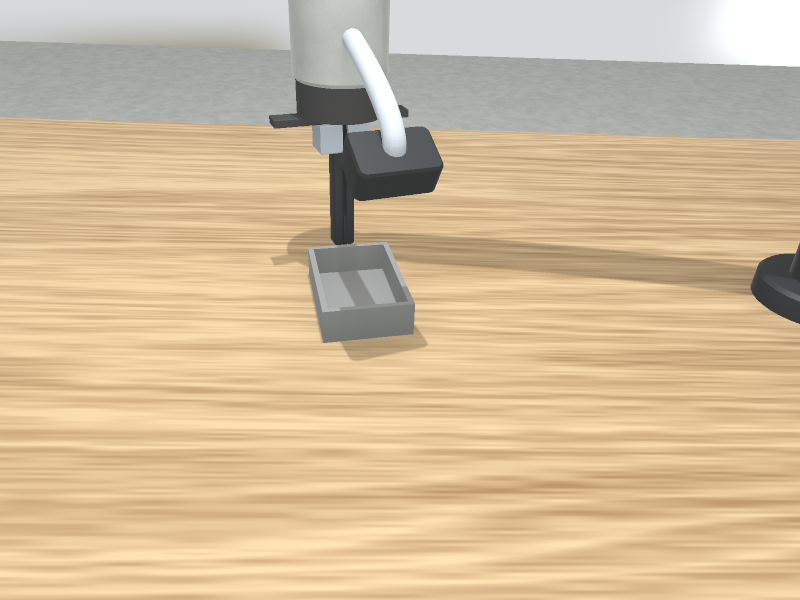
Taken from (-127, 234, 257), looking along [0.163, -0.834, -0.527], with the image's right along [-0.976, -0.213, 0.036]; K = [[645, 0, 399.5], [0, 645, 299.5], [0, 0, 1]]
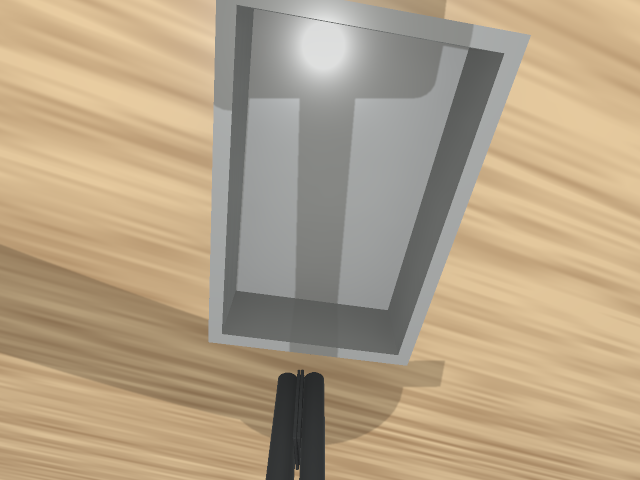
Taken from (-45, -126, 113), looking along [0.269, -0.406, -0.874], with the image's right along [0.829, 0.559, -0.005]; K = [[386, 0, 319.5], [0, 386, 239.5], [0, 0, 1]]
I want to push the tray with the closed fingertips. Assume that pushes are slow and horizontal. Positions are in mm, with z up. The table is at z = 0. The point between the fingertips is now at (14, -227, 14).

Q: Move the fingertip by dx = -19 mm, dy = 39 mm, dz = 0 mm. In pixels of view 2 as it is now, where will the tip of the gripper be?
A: (317, 290)

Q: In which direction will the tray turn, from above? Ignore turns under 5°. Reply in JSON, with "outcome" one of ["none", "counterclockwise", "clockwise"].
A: {"outcome": "none"}
